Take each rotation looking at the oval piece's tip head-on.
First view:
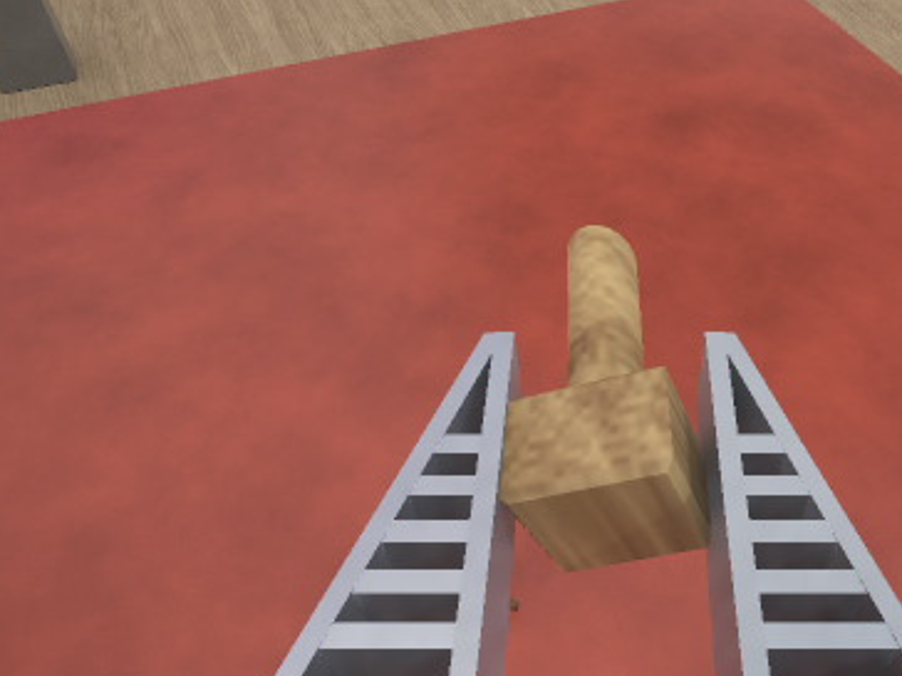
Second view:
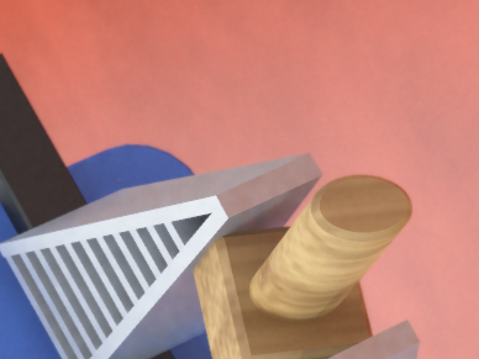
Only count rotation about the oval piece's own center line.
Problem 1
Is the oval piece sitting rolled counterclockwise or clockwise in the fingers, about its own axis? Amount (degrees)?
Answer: 18° clockwise

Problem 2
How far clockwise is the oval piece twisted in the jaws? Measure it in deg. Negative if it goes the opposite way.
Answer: 18
